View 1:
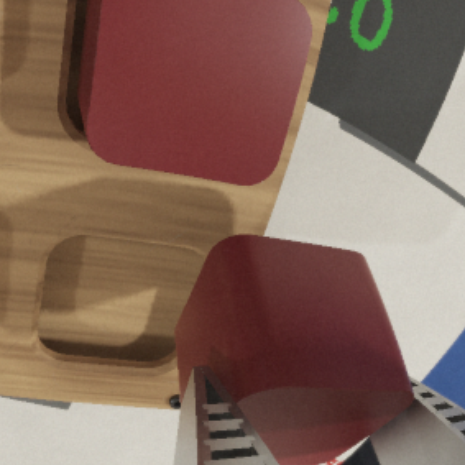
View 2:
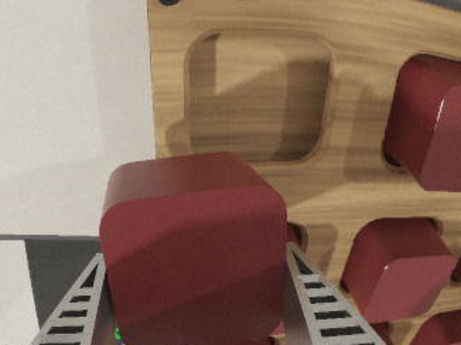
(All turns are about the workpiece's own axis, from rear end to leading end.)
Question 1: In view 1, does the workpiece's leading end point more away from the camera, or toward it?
Away
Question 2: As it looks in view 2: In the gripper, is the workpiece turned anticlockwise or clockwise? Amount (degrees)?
Anticlockwise, 1.2°
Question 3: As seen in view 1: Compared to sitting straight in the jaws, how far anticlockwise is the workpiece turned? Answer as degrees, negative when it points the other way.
+1.2
